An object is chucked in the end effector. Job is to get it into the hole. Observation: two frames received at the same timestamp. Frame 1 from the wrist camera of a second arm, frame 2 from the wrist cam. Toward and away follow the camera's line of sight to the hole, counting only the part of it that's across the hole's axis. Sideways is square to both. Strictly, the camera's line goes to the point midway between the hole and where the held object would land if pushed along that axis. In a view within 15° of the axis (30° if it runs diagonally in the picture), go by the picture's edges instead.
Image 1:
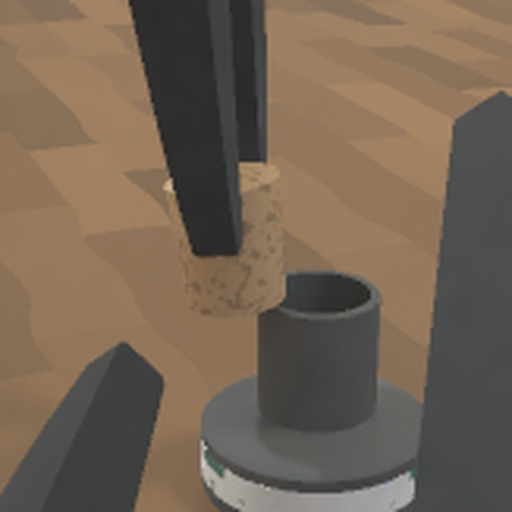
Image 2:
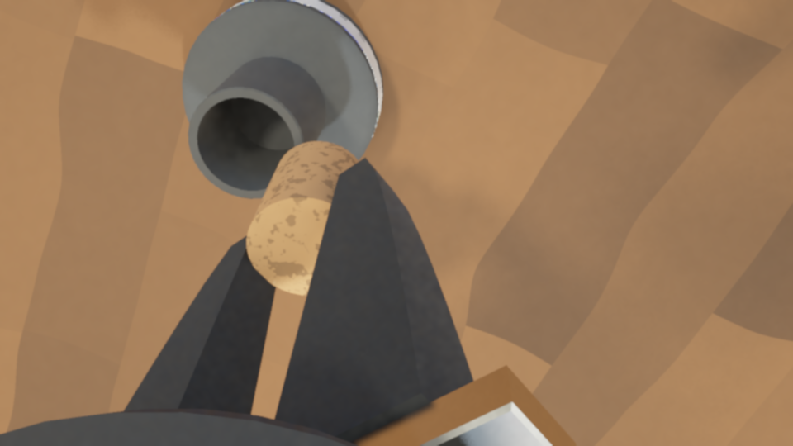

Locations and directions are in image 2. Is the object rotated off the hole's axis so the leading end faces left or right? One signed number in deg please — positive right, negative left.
-7
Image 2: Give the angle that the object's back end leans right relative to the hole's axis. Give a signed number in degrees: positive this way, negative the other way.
+7
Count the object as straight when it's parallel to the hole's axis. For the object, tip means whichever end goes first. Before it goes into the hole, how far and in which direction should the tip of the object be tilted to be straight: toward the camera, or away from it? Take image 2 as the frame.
3° away from the camera
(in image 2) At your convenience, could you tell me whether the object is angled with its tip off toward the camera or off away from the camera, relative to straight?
Toward
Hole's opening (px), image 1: (319, 292)
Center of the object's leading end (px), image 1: (237, 298)
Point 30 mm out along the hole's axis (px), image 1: (323, 168)
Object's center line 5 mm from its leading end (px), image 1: (234, 277)
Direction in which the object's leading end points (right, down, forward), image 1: [0.06, 0.93, 0.37]
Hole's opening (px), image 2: (245, 145)
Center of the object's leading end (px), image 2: (321, 181)
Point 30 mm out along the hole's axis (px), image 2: (204, 198)
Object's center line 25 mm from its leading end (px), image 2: (308, 240)
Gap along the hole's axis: 2 mm
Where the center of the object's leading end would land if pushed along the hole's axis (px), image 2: (322, 179)
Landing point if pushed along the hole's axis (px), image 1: (237, 304)
